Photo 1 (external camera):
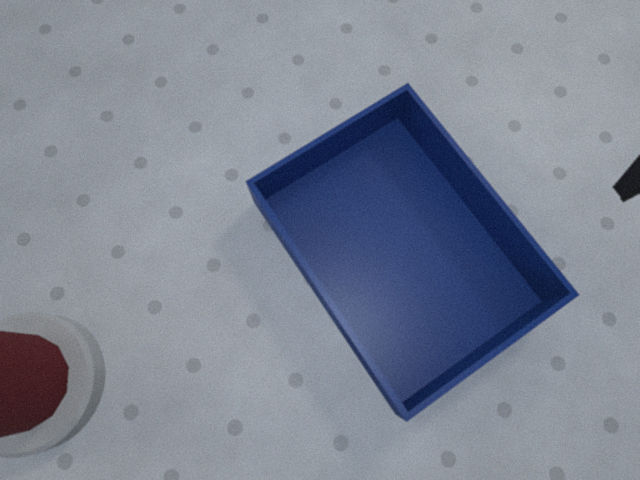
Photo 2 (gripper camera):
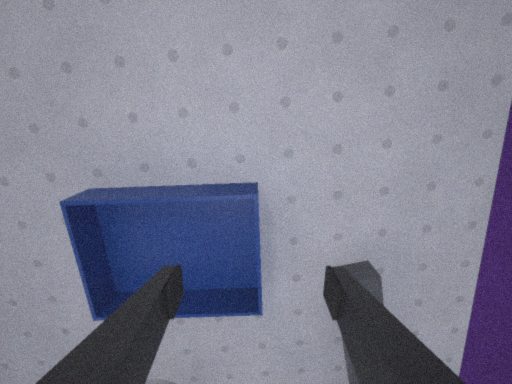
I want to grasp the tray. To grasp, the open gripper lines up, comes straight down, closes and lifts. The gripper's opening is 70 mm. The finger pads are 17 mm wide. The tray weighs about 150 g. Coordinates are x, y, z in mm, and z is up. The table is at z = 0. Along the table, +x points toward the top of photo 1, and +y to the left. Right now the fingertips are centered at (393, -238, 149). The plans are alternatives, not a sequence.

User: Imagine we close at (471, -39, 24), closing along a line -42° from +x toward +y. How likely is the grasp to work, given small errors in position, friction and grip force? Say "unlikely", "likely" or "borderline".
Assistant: unlikely

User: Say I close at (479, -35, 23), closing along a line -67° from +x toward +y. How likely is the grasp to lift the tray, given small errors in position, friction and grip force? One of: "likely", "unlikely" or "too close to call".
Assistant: unlikely

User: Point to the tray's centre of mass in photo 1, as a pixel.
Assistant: (399, 247)

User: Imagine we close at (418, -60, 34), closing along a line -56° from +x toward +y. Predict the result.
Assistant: It's held firmly, and lifts cleanly.

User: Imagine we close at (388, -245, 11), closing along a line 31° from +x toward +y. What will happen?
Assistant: A finger hits the tray on the way in.
